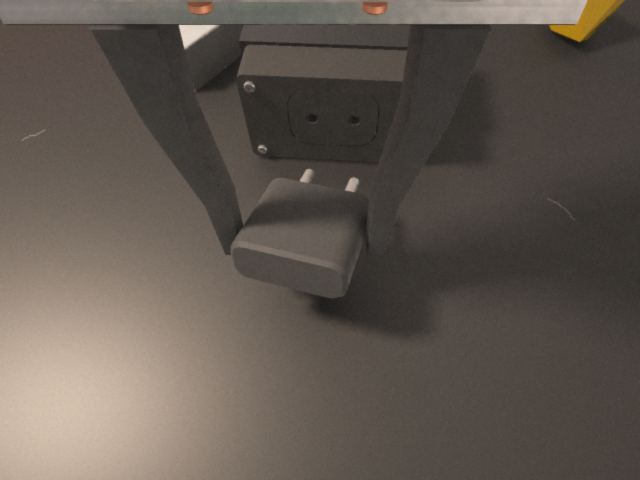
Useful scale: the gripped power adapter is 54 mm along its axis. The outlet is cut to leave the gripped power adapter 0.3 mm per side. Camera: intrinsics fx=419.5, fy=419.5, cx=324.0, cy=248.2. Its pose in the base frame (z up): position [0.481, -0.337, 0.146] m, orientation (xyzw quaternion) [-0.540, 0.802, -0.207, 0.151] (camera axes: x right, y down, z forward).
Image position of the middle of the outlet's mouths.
(333, 119)
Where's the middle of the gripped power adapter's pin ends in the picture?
(332, 177)
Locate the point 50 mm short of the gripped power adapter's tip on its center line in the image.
(291, 263)
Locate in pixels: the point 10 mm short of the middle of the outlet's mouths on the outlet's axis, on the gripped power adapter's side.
(331, 136)
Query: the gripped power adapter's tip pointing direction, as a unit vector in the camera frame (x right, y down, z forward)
[0.29, -0.69, 0.66]
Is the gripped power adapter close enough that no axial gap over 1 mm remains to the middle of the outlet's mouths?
No
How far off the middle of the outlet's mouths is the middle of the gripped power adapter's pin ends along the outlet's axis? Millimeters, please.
32 mm
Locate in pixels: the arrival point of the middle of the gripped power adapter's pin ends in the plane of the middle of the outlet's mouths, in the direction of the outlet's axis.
(337, 121)
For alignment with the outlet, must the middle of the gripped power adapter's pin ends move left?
Yes
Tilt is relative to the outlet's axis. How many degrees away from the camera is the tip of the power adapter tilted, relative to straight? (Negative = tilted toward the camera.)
13°
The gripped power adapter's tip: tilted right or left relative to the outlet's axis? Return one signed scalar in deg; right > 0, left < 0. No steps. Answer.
+13
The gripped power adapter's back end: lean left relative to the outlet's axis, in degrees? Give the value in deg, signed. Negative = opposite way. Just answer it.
+13
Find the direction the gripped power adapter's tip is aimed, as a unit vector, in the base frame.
[0.76, -0.61, -0.23]
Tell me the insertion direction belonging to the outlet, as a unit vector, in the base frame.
[0.89, -0.45, 0.00]
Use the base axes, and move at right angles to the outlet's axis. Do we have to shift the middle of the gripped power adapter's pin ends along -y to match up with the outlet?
No
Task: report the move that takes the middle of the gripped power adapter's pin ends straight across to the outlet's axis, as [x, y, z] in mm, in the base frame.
[1.0, 1.9, 0.8]
